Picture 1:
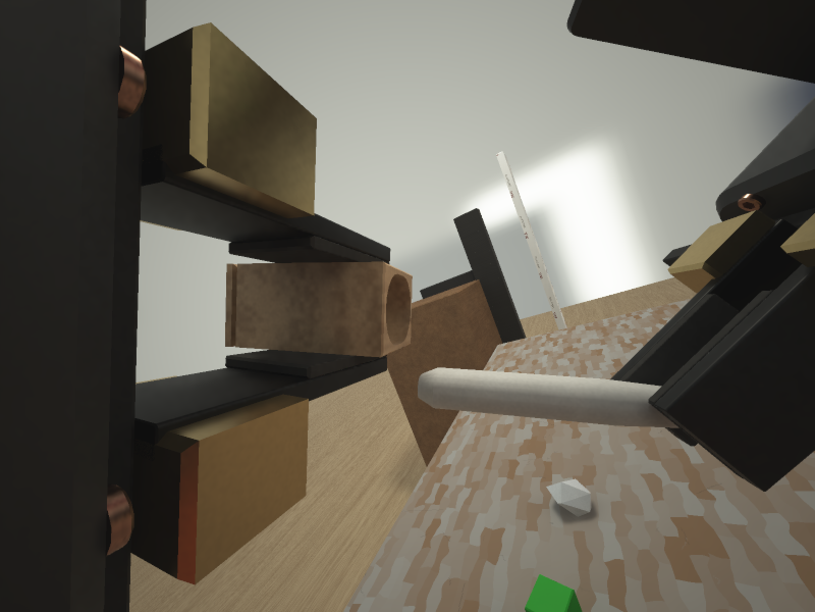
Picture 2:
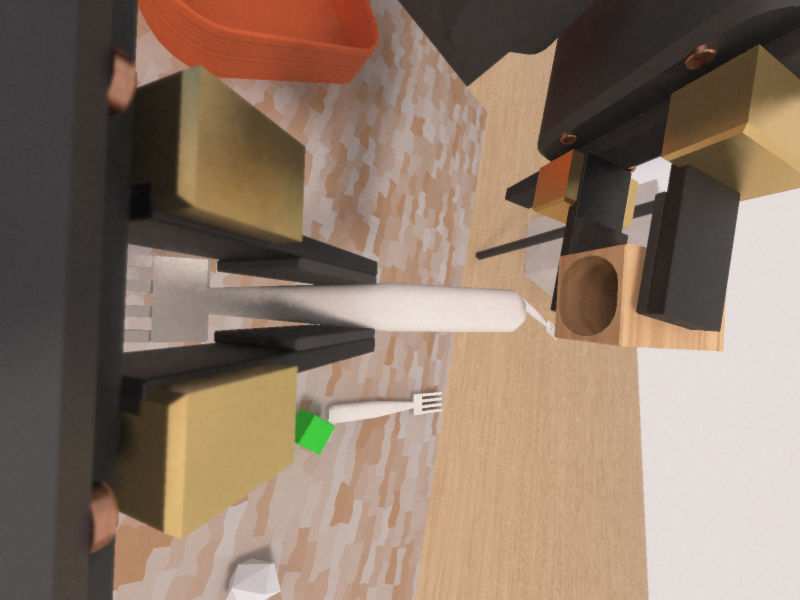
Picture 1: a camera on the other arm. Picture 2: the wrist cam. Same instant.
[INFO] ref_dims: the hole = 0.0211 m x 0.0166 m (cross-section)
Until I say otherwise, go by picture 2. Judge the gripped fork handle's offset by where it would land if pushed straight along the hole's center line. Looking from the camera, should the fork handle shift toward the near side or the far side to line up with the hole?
Near side

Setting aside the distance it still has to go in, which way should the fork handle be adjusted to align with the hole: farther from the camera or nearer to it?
Nearer

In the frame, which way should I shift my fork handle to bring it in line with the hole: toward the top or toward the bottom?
top

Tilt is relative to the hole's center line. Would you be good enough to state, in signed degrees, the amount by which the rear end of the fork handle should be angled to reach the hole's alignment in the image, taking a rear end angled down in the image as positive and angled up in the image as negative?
-2.6°

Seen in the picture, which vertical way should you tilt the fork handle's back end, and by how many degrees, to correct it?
Up, 2.6°
